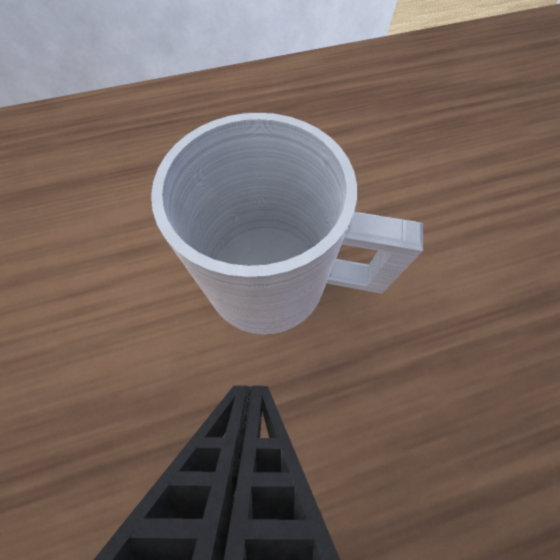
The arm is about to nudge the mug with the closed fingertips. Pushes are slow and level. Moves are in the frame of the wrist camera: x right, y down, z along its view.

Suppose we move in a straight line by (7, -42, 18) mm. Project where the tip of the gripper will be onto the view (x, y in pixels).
(274, 270)

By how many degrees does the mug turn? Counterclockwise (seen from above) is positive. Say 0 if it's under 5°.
0

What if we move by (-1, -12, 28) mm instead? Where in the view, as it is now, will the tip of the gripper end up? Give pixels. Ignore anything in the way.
(255, 338)

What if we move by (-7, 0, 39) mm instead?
(245, 359)

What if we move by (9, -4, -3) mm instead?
(277, 382)

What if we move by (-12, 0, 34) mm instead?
(232, 362)

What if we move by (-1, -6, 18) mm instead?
(252, 360)

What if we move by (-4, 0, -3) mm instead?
(236, 395)

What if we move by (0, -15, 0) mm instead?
(250, 347)
